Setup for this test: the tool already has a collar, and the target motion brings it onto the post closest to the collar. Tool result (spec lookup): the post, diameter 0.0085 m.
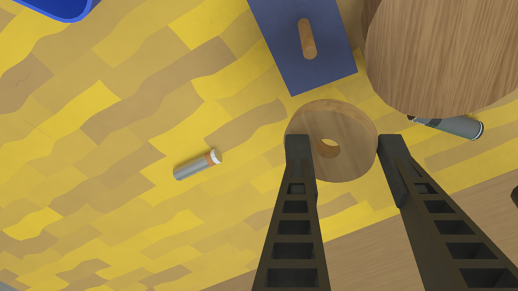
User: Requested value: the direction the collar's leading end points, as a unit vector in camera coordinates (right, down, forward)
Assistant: [0.34, -0.62, 0.71]

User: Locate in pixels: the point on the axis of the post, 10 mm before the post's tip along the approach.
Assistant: (311, 61)

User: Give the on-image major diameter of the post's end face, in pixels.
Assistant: 12 px

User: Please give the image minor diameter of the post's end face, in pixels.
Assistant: 11 px

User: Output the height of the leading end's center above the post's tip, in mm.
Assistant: 84 mm

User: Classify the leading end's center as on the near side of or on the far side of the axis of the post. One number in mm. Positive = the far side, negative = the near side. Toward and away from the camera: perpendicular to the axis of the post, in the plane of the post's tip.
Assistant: 0

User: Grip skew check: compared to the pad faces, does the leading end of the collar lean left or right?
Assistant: right

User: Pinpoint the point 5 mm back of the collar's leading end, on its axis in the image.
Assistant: (329, 143)

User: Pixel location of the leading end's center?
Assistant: (331, 136)

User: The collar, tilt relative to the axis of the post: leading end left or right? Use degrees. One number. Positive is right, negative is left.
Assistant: 19

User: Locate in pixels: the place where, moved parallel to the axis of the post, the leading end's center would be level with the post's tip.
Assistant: (312, 53)
